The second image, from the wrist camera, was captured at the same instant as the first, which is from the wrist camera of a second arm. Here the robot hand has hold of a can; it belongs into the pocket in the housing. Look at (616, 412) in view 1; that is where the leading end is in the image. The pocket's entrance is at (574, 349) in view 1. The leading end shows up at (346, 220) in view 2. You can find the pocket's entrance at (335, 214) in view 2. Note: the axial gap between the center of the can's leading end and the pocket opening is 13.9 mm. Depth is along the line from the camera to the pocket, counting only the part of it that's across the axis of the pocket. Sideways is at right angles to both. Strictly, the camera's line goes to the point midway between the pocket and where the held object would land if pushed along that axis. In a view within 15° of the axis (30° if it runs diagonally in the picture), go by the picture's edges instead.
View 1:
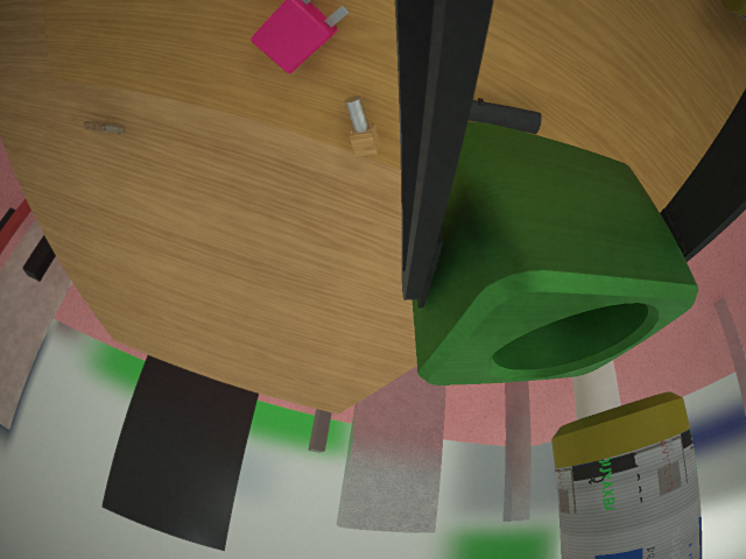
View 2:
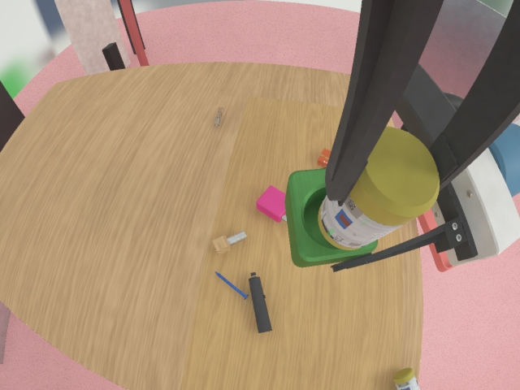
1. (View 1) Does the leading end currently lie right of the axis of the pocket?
Yes

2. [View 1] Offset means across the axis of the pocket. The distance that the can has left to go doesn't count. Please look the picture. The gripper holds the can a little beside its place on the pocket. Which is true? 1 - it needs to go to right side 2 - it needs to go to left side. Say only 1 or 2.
2

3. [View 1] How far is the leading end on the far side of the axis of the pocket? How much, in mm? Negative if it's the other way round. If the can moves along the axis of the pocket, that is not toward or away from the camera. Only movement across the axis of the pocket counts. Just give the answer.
5

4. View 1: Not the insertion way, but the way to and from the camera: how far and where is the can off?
5 mm too far from the camera
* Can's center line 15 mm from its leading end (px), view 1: (627, 485)
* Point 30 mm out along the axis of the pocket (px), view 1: (600, 501)
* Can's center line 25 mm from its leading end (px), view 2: (367, 201)
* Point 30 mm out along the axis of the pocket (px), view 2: (354, 191)
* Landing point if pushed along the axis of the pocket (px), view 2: (338, 228)
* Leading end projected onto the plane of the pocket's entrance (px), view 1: (600, 347)

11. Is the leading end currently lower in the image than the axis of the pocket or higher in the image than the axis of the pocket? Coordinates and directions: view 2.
Lower

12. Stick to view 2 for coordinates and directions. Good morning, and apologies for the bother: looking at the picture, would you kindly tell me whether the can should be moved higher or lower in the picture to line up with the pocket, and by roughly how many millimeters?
Higher, by 8 mm

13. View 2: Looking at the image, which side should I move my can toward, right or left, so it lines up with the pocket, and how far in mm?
Left, 1 mm

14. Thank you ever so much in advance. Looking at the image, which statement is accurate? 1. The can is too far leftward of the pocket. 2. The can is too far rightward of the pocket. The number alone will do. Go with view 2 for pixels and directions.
2
